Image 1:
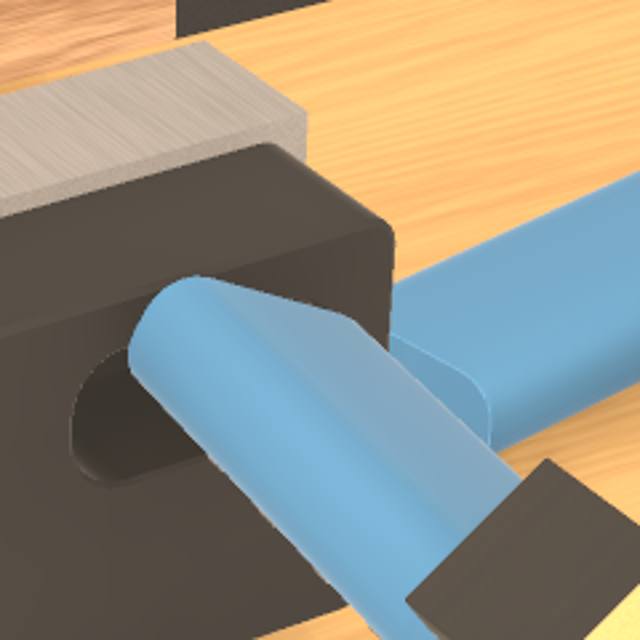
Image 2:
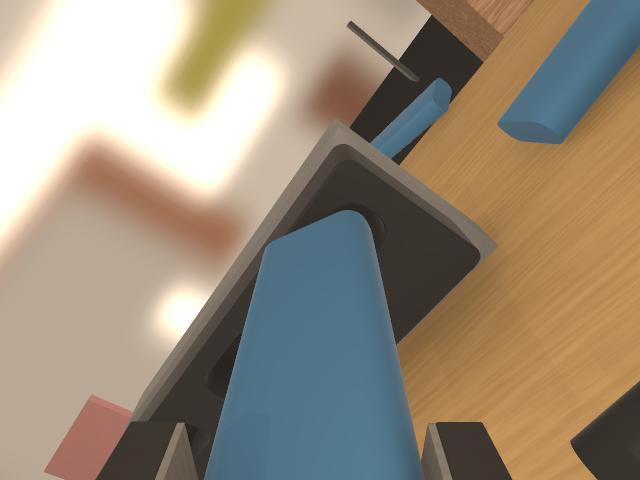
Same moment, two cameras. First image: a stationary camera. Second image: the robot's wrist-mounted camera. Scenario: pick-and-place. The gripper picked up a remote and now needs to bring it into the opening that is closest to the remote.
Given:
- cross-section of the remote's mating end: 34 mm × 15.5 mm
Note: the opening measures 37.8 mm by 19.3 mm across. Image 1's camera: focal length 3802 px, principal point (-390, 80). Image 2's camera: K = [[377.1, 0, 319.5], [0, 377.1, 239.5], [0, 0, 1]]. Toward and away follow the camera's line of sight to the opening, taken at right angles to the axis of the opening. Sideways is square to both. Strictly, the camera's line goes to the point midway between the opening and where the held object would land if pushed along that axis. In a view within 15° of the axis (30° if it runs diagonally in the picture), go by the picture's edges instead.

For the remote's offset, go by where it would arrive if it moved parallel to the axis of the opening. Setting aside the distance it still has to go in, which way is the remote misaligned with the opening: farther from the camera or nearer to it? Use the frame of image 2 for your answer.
Nearer

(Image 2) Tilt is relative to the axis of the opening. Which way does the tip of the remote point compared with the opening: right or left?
Right

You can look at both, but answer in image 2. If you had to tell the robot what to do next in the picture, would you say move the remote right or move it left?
I'd say move it right.

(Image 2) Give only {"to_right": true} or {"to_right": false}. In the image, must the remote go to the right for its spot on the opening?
{"to_right": true}

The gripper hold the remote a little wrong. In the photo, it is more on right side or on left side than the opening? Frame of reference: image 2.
Left side

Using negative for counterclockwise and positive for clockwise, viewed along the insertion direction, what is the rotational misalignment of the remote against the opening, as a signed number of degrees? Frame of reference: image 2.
+28°

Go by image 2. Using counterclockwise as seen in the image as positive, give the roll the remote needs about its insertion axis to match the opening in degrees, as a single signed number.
28

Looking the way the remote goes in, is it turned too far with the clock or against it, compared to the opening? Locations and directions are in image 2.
With it

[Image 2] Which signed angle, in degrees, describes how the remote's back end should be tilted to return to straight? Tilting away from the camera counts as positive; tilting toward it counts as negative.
-5°
